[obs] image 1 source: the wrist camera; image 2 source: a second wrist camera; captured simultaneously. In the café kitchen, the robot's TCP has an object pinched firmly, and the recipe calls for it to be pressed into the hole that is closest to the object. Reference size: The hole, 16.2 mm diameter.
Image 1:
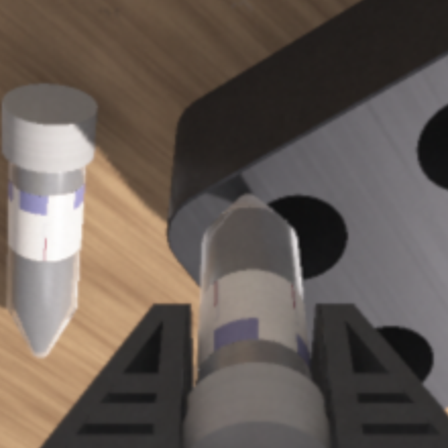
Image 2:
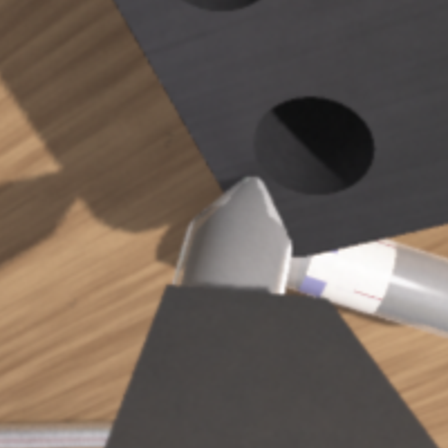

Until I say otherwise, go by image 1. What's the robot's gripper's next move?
Shift the object 7.2 mm right and 7.7 mm farther from the camera. Then slide it straight in.
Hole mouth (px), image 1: [296, 239]
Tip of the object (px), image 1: [248, 204]
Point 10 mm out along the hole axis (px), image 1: [300, 275]
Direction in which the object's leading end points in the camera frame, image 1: [0.00, -0.55, 0.83]
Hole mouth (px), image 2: [313, 147]
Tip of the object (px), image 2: [251, 186]
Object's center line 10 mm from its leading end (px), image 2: [241, 233]
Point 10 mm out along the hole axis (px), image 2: [305, 194]
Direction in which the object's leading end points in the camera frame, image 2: [0.17, -0.66, 0.73]
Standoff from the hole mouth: 1.0 mm
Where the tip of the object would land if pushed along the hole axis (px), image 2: [253, 181]
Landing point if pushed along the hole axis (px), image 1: [248, 200]
